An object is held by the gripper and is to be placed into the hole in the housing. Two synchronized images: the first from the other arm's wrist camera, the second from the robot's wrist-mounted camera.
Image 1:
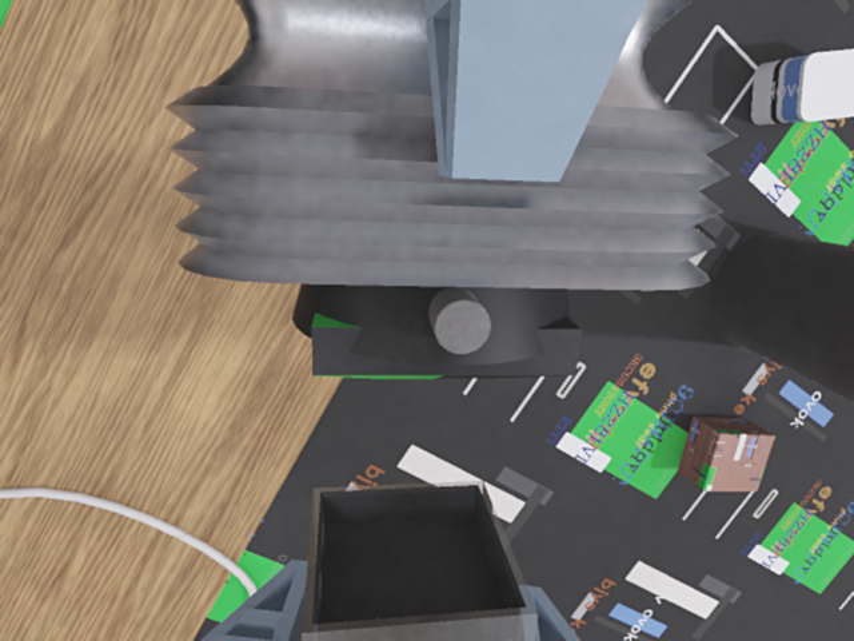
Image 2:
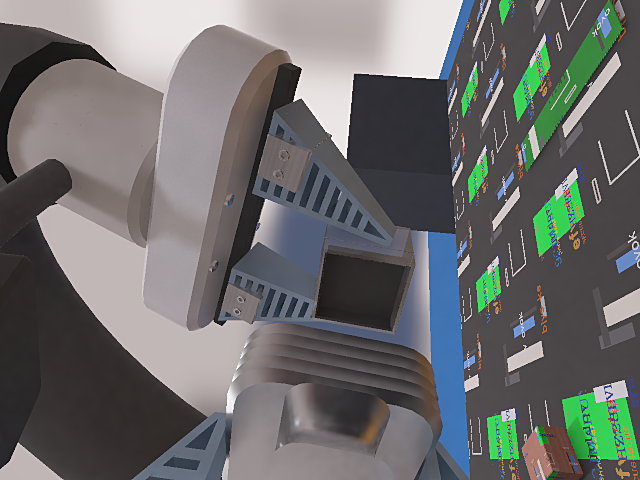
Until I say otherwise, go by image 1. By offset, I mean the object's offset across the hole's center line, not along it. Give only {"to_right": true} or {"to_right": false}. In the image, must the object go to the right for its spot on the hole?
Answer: {"to_right": false}
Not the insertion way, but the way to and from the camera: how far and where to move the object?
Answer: 7.6 mm farther from the camera
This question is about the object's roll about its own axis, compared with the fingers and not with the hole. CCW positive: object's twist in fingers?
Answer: -5.8°
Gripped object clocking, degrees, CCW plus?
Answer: -5.8°
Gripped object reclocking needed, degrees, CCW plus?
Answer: +5.8°
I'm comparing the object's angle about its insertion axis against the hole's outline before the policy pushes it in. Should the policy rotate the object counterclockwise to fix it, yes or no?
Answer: Yes.
